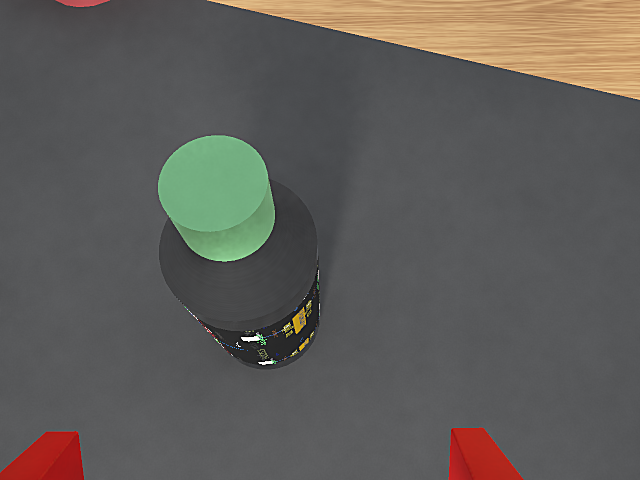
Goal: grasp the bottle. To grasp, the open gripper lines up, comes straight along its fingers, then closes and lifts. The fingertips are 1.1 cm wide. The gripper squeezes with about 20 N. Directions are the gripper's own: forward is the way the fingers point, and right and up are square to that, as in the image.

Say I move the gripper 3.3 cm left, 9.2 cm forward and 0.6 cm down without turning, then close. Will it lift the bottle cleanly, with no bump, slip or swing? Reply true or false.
false

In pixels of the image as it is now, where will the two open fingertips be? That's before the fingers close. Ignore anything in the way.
[108, 308] and [288, 306]
